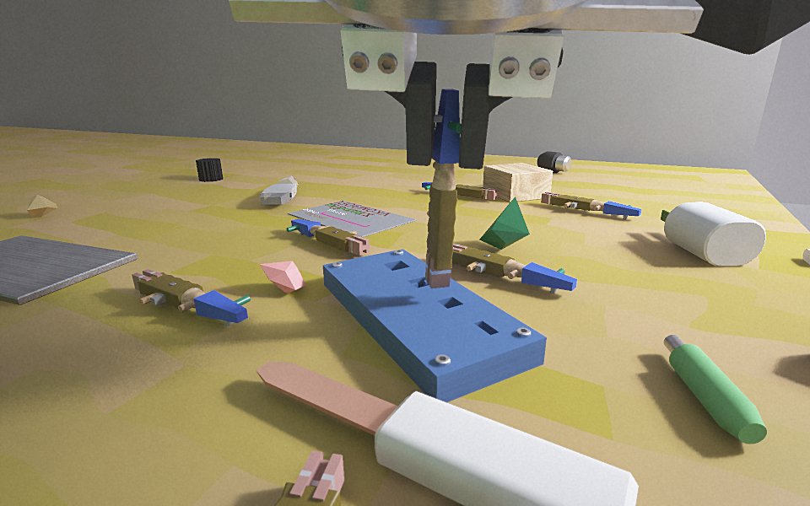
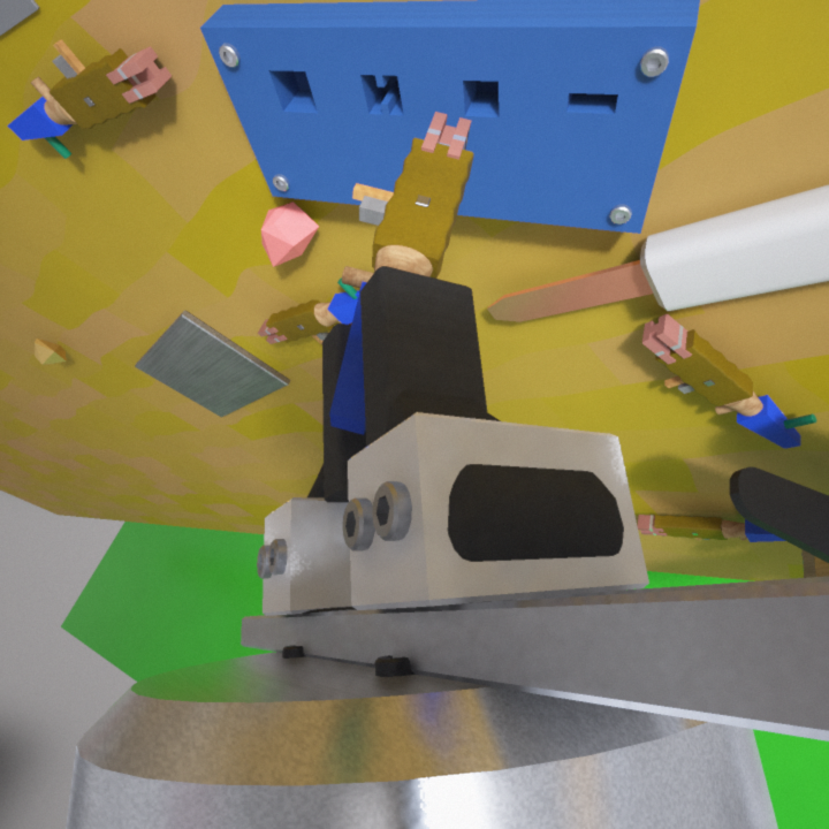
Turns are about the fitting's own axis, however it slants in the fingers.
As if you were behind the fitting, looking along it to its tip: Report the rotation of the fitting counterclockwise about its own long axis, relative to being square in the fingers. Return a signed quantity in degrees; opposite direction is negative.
23.4

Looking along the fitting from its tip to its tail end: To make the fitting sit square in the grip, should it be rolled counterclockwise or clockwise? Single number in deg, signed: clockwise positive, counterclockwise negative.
-23.4

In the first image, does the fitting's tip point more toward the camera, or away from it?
Away

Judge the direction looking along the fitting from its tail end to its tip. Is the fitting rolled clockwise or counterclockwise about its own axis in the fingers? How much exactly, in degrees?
Counterclockwise, 23.4°
